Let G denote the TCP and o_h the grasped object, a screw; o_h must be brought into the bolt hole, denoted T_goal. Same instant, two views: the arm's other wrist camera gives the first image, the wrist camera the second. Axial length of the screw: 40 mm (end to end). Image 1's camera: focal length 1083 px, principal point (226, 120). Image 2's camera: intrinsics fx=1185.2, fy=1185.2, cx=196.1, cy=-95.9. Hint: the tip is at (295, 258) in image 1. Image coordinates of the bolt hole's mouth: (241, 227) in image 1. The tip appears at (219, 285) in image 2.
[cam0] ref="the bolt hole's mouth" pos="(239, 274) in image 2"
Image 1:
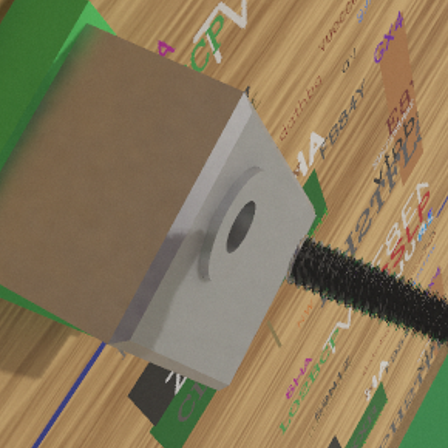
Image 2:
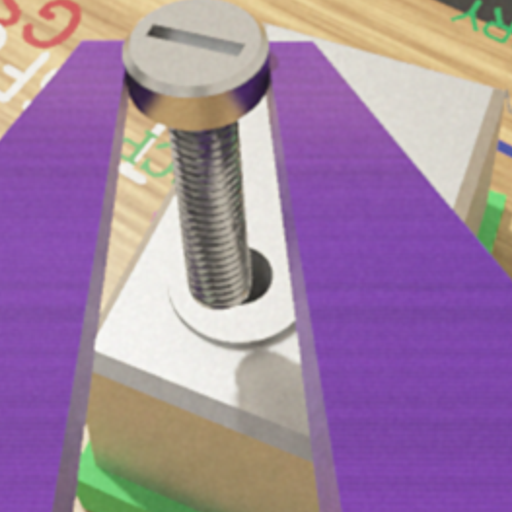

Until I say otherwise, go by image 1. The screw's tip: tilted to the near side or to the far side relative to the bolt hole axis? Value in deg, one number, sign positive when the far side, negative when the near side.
-4
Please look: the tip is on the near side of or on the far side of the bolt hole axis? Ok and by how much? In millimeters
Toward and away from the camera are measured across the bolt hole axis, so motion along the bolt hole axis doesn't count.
near side, 10 mm
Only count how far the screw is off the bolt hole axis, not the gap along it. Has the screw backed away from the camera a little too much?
No
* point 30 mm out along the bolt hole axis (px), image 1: (413, 311)
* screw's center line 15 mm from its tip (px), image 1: (391, 299)
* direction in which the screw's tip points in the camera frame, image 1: [-0.90, -0.35, 0.27]
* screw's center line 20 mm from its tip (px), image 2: (208, 171)
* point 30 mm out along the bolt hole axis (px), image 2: (233, 131)
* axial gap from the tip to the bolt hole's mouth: 13 mm
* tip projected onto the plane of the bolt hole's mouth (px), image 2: (223, 340)
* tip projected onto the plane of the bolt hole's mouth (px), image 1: (221, 222)
